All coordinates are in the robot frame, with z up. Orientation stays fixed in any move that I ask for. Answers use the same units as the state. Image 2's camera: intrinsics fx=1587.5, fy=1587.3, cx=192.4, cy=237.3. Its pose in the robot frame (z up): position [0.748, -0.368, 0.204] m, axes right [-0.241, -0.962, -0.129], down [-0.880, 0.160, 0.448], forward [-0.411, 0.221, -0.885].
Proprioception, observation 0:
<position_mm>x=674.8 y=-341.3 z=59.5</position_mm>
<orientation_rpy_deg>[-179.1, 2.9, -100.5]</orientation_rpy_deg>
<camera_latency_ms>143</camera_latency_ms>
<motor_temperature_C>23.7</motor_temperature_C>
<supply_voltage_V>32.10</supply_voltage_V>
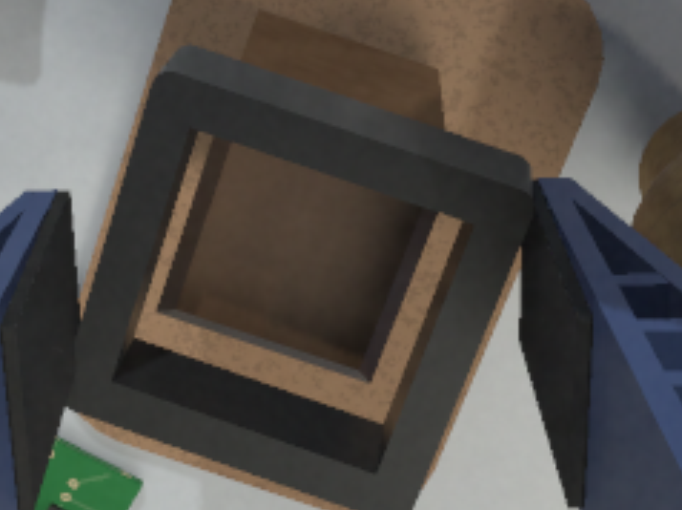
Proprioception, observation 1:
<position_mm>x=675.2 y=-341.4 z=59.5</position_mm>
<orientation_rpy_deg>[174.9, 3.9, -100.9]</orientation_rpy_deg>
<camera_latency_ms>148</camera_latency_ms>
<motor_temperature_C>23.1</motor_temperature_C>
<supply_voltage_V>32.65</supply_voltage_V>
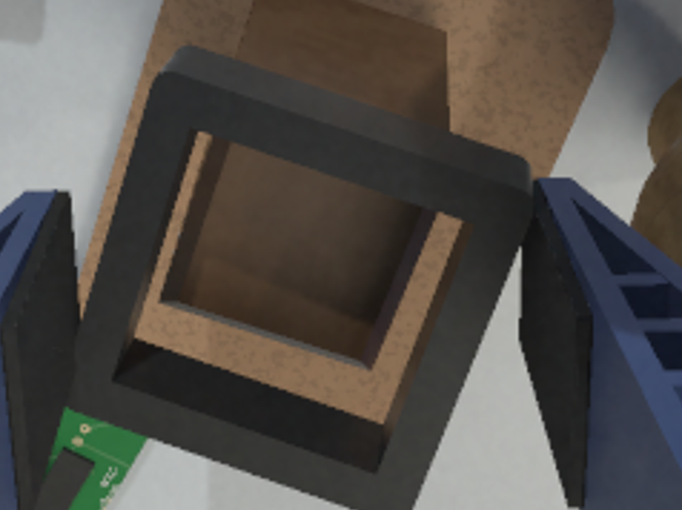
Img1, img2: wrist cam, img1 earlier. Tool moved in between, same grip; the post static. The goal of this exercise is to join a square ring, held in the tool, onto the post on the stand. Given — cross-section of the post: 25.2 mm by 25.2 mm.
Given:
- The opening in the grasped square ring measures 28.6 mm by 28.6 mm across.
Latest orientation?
[174.9, 3.9, -100.9]
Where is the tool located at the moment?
x=675.2 y=-341.4 z=59.5
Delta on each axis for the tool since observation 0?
x=0.4 y=-0.1 z=0.0
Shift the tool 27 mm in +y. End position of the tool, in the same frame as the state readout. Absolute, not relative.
x=675.2 y=-314.4 z=59.5
